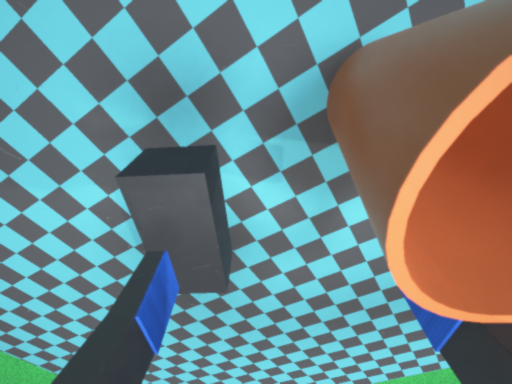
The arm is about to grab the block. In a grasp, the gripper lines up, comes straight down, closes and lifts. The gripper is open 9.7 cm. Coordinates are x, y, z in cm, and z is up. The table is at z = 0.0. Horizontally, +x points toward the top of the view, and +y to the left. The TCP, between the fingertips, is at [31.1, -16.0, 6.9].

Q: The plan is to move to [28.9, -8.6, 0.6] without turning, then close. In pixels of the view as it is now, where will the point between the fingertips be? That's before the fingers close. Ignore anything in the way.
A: [171, 217]

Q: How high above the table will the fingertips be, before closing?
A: 0.6 cm

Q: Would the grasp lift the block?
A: Yes

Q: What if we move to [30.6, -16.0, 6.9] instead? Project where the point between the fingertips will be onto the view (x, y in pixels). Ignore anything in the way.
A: [286, 277]

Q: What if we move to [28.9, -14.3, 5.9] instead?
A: [250, 280]
